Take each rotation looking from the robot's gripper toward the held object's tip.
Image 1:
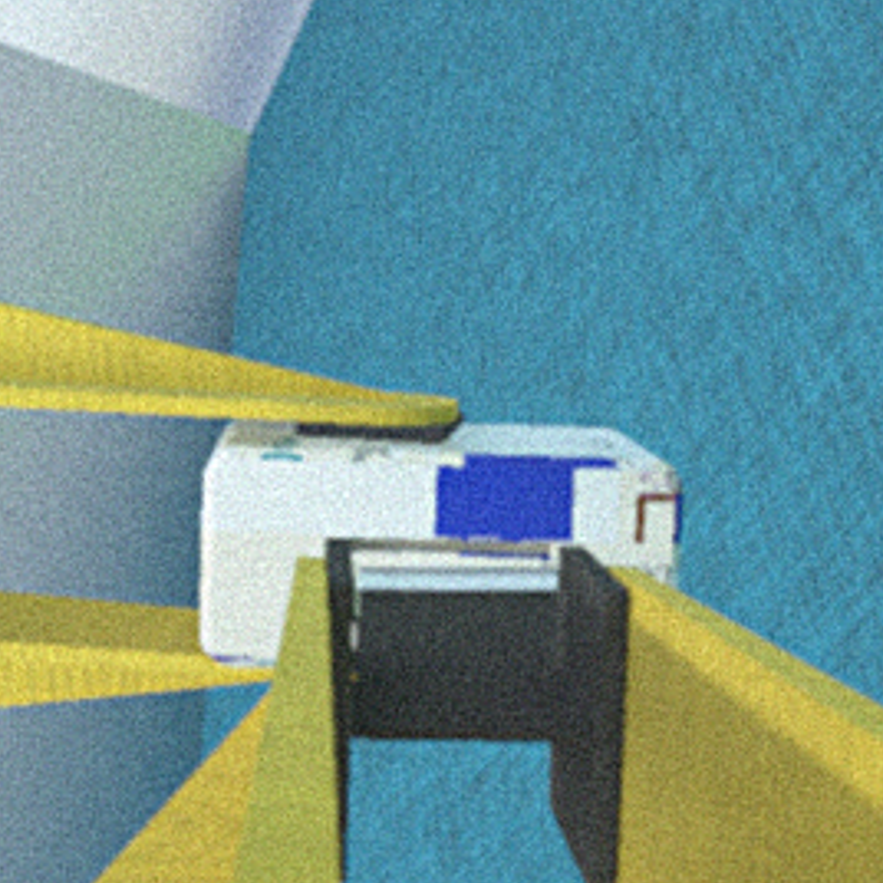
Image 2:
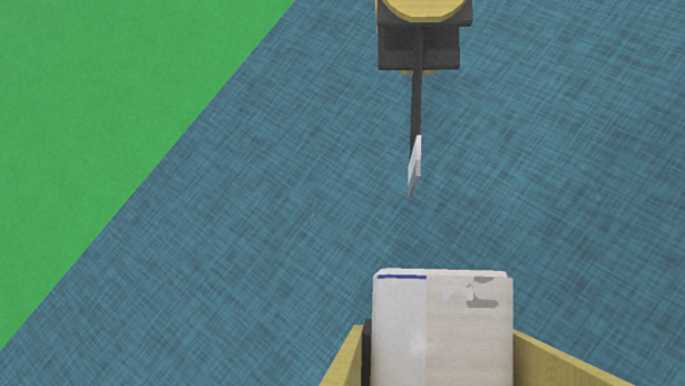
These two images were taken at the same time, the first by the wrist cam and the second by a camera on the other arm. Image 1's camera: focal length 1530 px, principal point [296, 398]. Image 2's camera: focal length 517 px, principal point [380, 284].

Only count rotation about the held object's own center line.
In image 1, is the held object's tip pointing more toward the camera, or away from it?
Away
